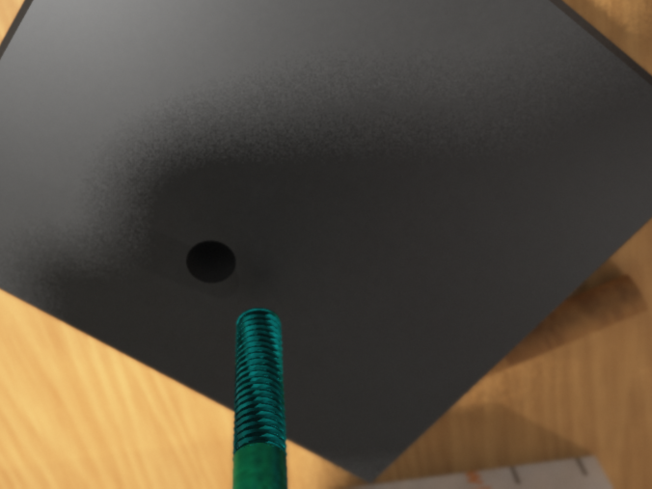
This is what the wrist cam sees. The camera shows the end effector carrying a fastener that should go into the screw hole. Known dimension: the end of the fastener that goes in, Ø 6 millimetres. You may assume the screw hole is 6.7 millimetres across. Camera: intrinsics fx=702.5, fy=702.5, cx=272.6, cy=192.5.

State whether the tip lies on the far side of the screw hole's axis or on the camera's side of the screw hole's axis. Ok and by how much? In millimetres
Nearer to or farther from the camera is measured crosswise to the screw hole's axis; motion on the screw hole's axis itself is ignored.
5.8 mm to the far side
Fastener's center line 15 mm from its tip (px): (259, 416)

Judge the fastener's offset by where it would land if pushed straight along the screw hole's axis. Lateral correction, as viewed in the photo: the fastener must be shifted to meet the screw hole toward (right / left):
Left

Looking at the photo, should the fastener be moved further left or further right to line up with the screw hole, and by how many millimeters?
Further left, 6.8 mm
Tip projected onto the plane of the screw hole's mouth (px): (258, 300)

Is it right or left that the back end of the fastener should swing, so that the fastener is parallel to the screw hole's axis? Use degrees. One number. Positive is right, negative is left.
-1
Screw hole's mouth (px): (211, 262)
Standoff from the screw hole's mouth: 5.0 mm
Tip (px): (258, 322)
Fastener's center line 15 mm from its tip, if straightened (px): (258, 402)

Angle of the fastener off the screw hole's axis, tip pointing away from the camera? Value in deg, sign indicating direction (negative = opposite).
-9
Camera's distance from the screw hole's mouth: 9.5 cm
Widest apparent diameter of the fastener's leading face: 44 px
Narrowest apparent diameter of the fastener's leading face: 31 px
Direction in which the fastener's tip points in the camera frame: [-0.02, -0.57, 0.82]
